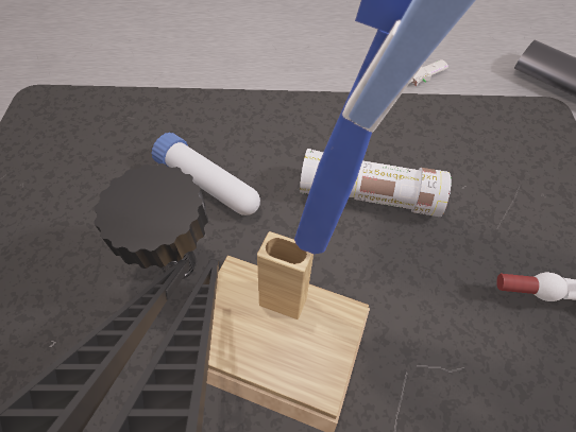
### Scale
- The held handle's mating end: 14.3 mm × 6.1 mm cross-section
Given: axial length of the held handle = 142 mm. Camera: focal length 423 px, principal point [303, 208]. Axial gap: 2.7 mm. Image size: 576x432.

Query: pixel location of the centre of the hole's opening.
[286, 250]
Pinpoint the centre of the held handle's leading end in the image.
[308, 248]
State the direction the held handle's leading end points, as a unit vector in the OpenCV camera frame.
[-0.19, 0.59, 0.79]
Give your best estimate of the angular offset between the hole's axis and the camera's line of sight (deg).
33
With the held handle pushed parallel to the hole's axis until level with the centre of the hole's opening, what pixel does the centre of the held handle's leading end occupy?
[307, 251]
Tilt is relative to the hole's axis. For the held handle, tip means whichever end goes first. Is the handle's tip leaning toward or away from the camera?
It's leaning away from the camera.
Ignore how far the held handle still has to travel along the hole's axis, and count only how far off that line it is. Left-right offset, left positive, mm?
-10 mm
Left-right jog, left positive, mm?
10 mm
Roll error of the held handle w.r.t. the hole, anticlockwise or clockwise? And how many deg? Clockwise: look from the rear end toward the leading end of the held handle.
2° anticlockwise
